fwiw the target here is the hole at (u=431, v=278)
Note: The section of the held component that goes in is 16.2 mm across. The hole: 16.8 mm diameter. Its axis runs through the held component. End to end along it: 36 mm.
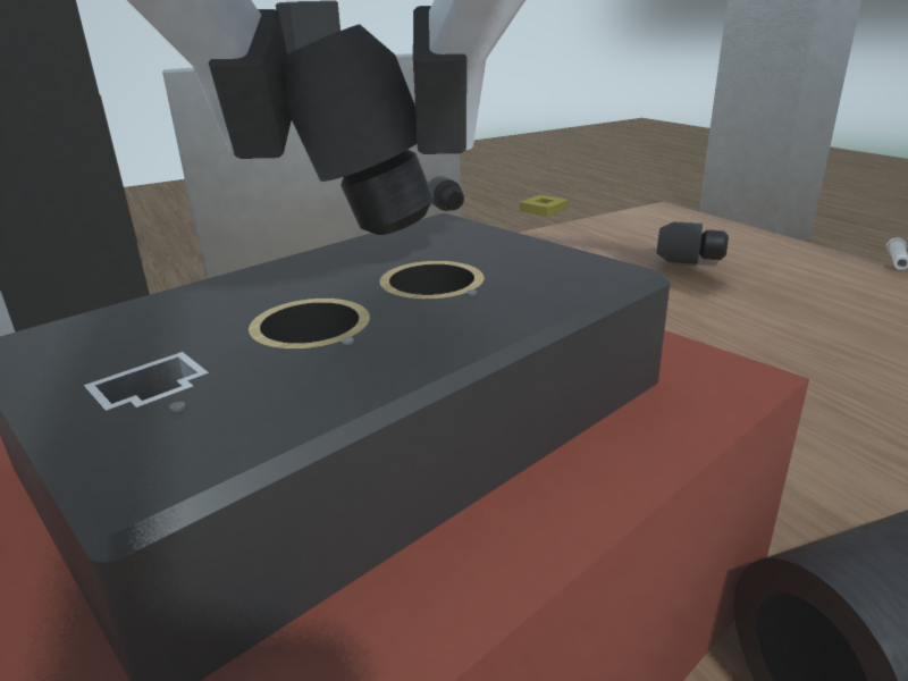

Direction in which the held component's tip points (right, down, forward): [0.36, 0.84, 0.40]
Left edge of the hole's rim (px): (389, 281)
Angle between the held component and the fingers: 30°
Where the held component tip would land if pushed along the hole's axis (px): (403, 262)

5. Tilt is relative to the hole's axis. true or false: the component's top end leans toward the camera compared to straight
false

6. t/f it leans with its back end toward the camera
false

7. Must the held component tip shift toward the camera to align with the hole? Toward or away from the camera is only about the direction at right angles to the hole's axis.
Yes

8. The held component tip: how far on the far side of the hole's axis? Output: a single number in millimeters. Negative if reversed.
10
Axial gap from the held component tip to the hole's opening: 9 mm
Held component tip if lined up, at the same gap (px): (429, 236)
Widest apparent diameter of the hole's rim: 85 px
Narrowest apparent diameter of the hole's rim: 31 px
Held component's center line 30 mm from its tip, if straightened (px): (390, 63)
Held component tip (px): (401, 222)
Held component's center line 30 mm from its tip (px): (338, 75)

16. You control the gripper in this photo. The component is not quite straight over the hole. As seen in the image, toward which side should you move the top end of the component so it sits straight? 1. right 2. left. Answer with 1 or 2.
1

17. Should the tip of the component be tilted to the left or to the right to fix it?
The tip should be tilted to the left.
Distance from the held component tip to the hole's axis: 11 mm
